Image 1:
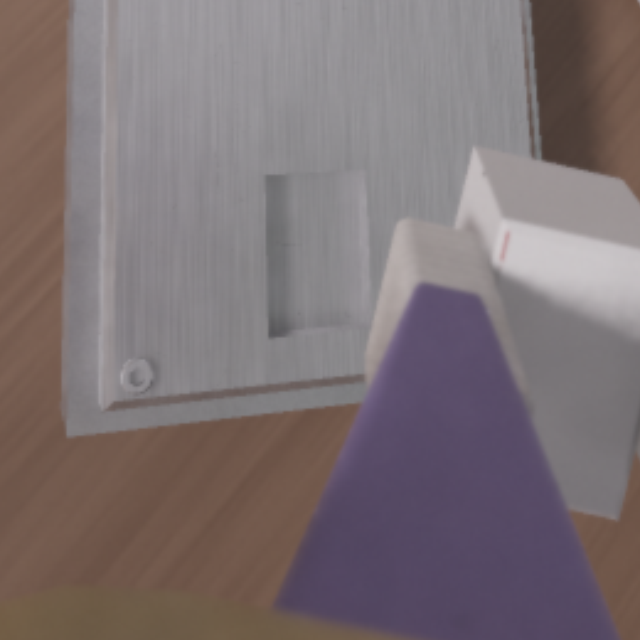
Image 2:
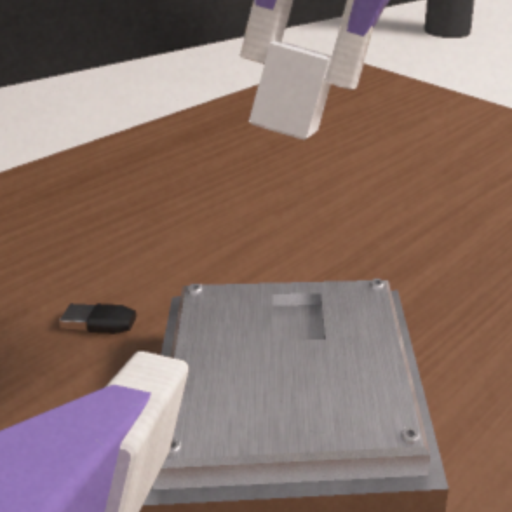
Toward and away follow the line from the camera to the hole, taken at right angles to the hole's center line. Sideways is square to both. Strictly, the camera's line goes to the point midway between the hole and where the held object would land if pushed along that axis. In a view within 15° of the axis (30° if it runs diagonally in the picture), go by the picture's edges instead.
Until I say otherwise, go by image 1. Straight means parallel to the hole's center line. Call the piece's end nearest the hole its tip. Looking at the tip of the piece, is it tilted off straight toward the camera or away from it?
Away
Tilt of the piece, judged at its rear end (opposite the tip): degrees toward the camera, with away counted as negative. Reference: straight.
10°
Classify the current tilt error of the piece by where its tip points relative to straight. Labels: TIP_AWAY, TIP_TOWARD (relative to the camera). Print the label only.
TIP_AWAY
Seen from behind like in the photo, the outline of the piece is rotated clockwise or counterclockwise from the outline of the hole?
clockwise
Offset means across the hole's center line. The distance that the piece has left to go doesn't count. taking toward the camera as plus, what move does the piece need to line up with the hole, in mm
+2.9 mm
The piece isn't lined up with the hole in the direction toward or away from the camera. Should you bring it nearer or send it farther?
Nearer
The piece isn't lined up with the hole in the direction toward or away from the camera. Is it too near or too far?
Too far
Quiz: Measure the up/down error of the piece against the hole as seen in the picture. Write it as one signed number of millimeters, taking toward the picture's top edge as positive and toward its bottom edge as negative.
+6.4 mm
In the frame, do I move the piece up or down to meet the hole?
down
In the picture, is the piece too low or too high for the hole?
It's too high in the picture.
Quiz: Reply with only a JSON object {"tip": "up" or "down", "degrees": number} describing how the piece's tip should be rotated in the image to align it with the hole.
{"tip": "down", "degrees": 20}
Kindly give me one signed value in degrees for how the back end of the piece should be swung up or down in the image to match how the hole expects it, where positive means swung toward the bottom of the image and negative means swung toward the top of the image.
-20°
